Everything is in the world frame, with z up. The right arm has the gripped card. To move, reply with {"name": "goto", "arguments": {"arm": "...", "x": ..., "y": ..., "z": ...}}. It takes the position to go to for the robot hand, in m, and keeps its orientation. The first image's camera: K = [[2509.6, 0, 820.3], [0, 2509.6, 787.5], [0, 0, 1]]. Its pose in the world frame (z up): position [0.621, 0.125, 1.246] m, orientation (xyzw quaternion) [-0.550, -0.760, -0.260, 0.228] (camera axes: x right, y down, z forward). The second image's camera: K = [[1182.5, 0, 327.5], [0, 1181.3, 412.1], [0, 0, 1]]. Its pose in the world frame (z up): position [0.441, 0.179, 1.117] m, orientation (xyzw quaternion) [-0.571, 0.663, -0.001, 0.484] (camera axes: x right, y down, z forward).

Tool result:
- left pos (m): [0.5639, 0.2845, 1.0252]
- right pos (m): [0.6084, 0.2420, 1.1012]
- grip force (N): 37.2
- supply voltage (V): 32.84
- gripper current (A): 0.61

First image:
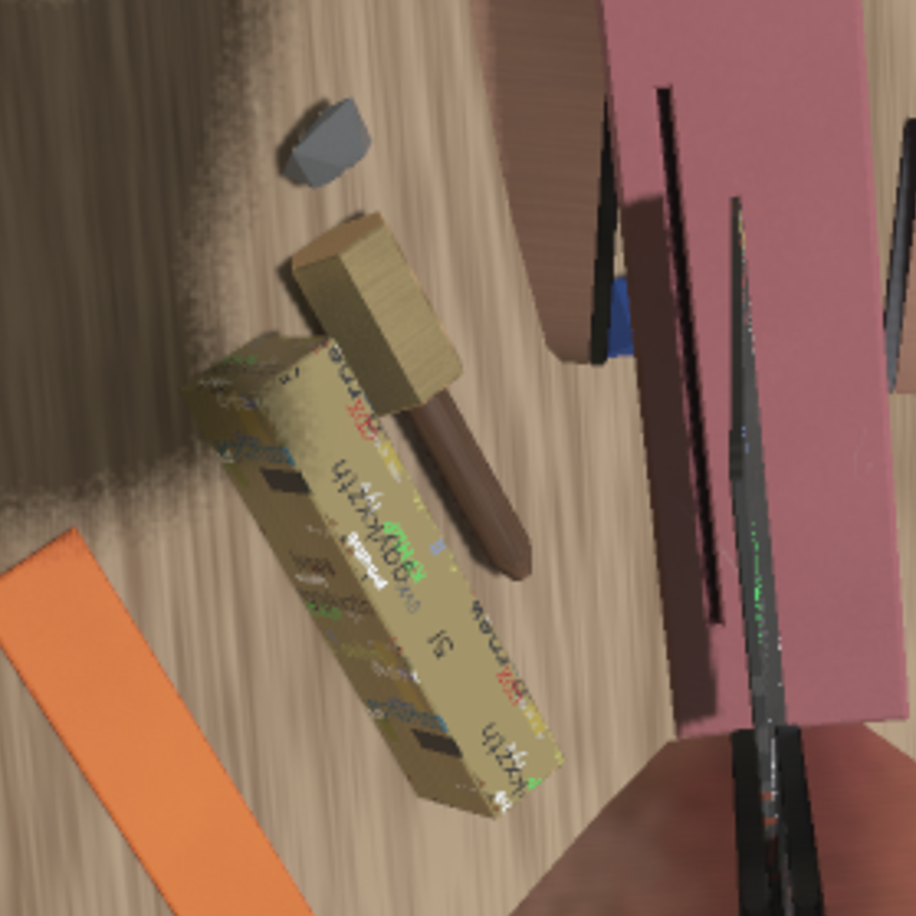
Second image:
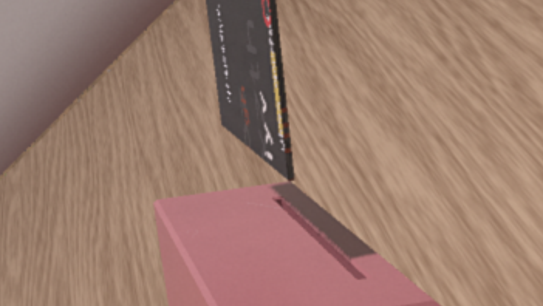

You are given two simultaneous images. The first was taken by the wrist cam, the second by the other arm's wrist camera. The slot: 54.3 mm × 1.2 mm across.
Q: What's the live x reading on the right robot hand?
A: 0.6084 m
